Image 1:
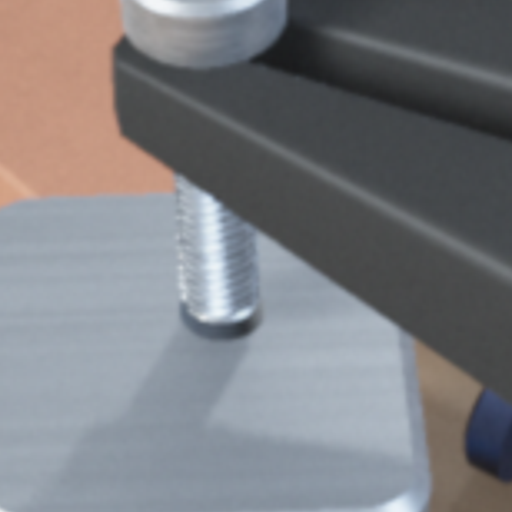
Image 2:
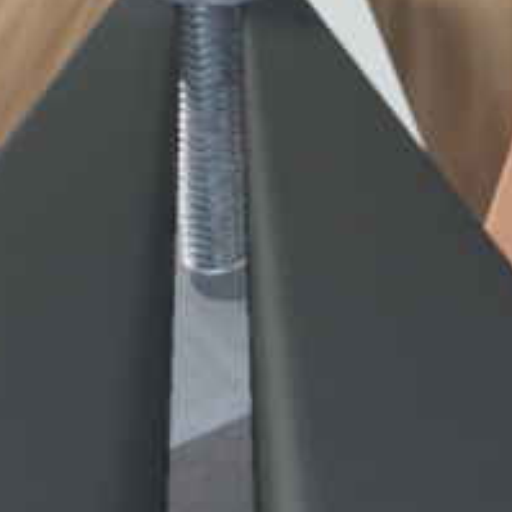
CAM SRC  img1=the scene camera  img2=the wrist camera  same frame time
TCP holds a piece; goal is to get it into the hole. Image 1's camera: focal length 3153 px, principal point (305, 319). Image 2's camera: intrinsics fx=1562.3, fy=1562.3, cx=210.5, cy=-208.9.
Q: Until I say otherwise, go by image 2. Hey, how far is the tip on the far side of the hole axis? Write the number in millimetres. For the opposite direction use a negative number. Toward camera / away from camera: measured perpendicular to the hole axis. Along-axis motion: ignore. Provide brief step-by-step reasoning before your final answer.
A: Image 2: tip at (214, 256), hole at (226, 277)
Image 1: tip at (221, 297), hole at (222, 310)
Let g be the gap along the axis, d the offset away from image 2's camera, and s the offset to the right in image 2
s ≈ -1.1 mm
In image 2 it looks 1.8 mm out along the axis: 0.8 g + 0.6 d = 1.8
In image 1 it looks -0.1 mm across the axis (right is positive): -0.87 d + 0.5 s = -0.1
Solving: g = 2.6 mm, d = -0.5 mm
Final answer: -0.5
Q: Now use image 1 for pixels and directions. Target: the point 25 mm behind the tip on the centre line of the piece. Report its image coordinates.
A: (205, 39)
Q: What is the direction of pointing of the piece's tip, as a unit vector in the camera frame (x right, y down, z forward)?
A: [0.03, 0.71, 0.70]
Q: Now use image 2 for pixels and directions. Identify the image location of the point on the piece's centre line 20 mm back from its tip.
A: (212, 54)
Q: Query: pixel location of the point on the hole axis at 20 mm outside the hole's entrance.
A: (227, 83)
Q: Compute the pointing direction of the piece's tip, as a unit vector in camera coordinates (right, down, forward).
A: [0.01, 0.96, 0.29]
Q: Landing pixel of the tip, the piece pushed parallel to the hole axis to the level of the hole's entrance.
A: (214, 281)
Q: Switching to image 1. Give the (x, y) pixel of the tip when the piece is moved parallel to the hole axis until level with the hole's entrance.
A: (221, 322)
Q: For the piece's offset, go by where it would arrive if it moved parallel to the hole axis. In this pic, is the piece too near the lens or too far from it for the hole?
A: Too near
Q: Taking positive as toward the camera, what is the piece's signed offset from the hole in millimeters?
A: +1.3 mm
